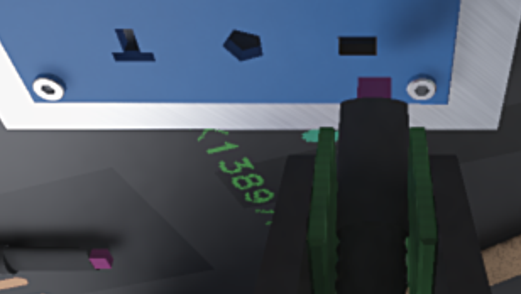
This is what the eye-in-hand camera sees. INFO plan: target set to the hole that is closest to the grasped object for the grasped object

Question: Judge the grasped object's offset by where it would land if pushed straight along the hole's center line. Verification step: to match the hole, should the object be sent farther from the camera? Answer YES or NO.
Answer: NO
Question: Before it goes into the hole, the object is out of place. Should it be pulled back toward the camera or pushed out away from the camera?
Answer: Pulled back
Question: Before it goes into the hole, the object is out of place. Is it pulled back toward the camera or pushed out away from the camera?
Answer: Pushed out
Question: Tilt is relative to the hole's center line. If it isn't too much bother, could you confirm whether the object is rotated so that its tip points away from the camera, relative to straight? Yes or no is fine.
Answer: No
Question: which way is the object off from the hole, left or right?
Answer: right
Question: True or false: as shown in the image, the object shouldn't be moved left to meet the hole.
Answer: False
